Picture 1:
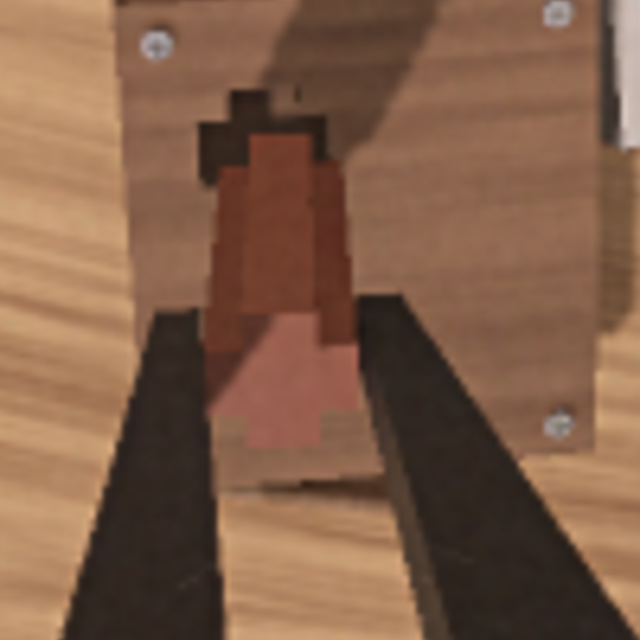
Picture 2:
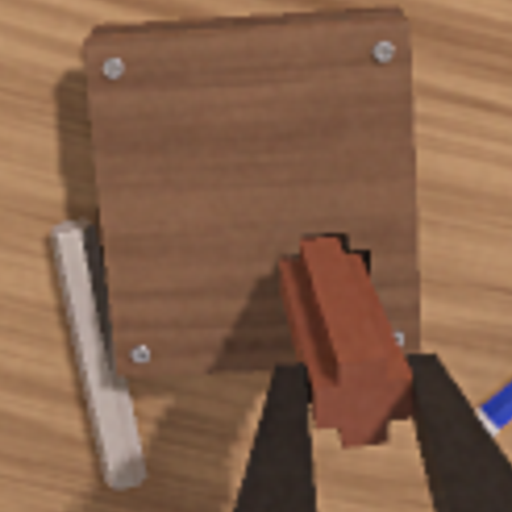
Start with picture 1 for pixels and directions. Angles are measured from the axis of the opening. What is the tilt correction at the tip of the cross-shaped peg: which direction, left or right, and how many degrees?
Left, 4.4°
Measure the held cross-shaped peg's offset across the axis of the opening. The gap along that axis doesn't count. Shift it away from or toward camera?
Toward
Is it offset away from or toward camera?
Away
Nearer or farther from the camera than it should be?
farther
